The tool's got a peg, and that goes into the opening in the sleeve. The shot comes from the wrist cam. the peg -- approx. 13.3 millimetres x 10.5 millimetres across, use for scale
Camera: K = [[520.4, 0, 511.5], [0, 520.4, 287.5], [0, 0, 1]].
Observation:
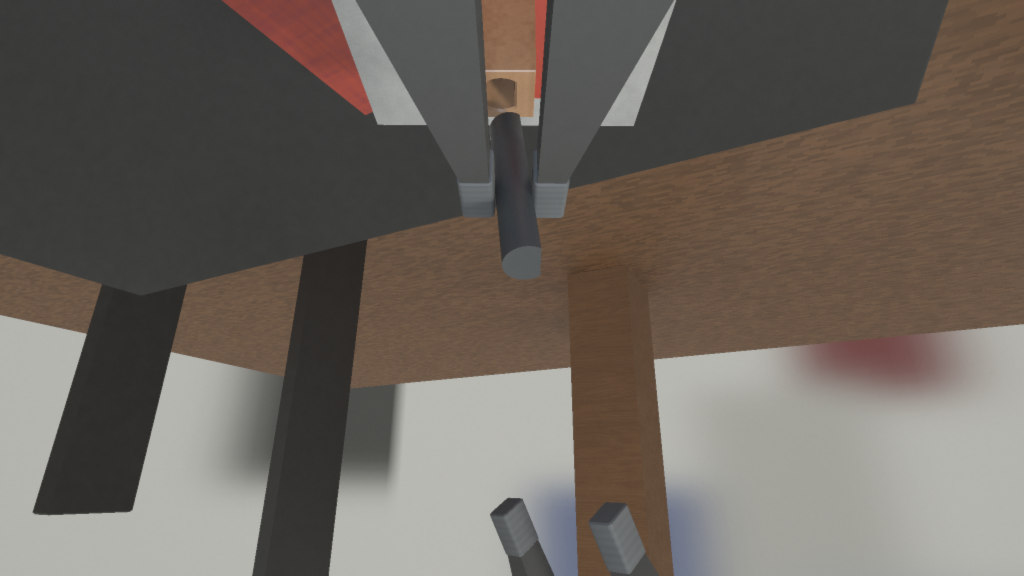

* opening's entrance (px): (501, 95)
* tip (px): (508, 129)
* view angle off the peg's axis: 34 degrees
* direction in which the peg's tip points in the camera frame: [-0.08, -0.77, 0.63]
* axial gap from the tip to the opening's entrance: 7 mm
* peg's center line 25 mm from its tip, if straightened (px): (508, 192)
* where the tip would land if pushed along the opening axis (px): (508, 112)
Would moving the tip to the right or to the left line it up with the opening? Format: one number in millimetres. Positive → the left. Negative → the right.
3
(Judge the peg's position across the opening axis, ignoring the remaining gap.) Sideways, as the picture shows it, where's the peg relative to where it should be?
Too far right
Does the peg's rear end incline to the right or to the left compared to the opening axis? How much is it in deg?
5 degrees right
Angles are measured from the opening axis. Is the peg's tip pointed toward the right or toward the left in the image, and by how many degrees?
Toward the left, 5°
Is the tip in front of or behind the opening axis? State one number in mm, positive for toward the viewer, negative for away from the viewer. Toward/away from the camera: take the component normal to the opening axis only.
-8
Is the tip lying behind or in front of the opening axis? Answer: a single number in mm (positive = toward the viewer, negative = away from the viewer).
-8
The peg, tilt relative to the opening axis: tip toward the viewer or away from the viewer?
away
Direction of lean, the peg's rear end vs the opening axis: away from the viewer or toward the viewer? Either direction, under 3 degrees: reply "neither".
toward
